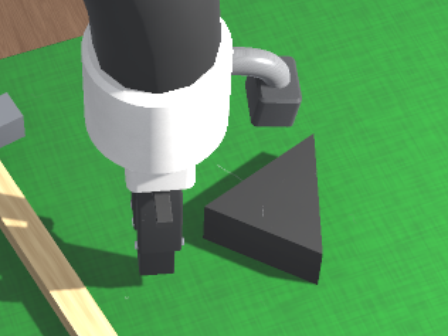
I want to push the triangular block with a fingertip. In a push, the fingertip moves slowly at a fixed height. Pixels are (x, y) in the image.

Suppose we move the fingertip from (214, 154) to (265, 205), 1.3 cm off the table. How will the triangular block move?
It slides along with almost no turn.
